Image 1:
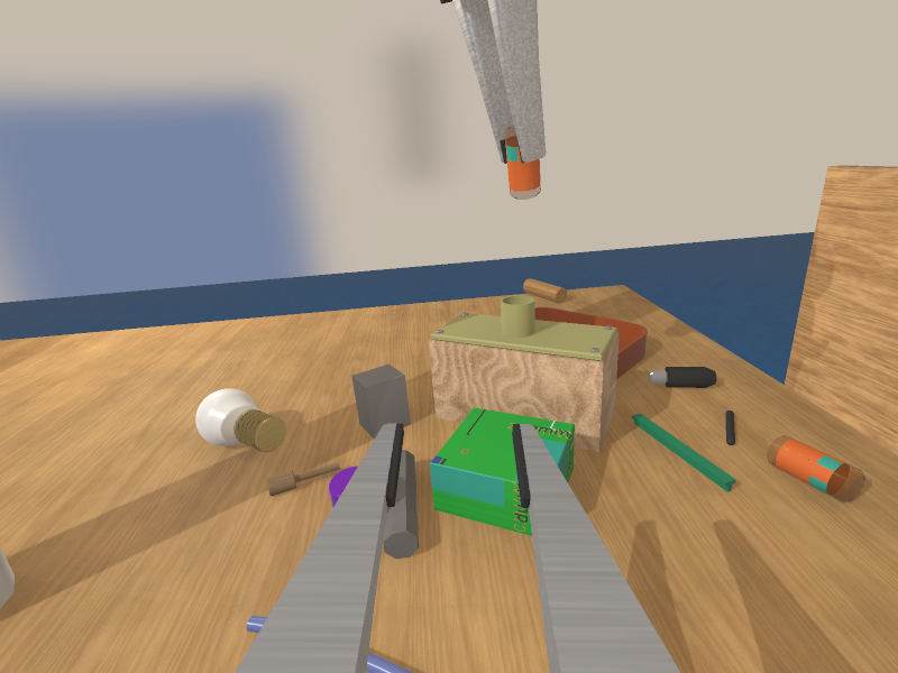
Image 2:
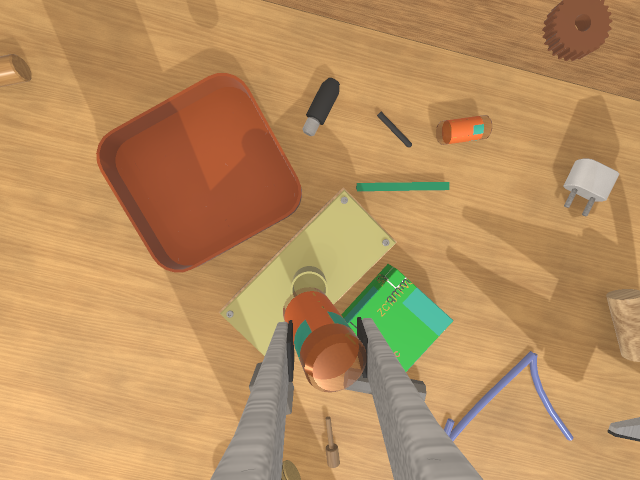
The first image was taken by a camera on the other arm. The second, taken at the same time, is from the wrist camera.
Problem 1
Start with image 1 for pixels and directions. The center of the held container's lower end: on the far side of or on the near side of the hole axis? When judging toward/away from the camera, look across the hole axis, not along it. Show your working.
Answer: Image 1: leading end at (525, 194), hole at (517, 300)
Image 2: leading end at (305, 308), hole at (309, 290)
Let g be the gap along the axis, d the offset away from image 1's camera, and s the offset to the right in image 1
s ≈ 6.8 mm
In image 1 it looks 70.4 mm out along the axis: 0.96 g + 0.29 d = 70.4
In image 2 it looks -1.5 mm across the axis (right is positive): -0.91 d + 0.42 s = -1.5
Solving: g = 71.9 mm, d = 4.8 mm
=> Far side

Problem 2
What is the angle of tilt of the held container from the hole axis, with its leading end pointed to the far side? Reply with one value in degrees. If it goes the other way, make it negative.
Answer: 17

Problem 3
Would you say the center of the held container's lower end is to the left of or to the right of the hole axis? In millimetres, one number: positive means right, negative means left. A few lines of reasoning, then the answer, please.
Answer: Leading end at (525, 194), hole at (517, 300)
Gap along the axis ≈ 72.2 mm
Pushed straight in, it lands at (527, 297)
Its miss has a component of 9.5 px right
Scale that way ≈ 1.4 px/mm
Offset = 9.5 / 1.4 = 6.8 mm
=> 6.8
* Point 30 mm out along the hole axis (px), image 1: (516, 258)
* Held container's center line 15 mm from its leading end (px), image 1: (524, 172)
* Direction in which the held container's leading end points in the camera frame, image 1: [0.16, 0.78, 0.60]
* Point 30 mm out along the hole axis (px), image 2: (309, 301)
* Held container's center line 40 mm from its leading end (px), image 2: (335, 360)
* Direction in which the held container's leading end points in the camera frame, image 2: [-0.27, -0.23, 0.93]
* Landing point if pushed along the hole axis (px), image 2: (306, 277)

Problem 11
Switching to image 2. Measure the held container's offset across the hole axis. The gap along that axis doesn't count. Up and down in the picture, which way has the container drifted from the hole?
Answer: Up

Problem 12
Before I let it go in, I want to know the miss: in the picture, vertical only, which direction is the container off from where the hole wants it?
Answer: Up

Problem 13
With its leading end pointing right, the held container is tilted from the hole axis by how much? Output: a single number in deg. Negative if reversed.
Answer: -14
